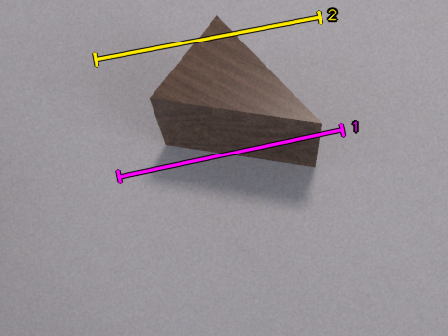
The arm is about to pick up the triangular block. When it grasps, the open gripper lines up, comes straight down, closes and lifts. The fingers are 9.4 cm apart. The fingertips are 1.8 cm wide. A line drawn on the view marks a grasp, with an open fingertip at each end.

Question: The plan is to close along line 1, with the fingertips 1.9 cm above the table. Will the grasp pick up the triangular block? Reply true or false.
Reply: true
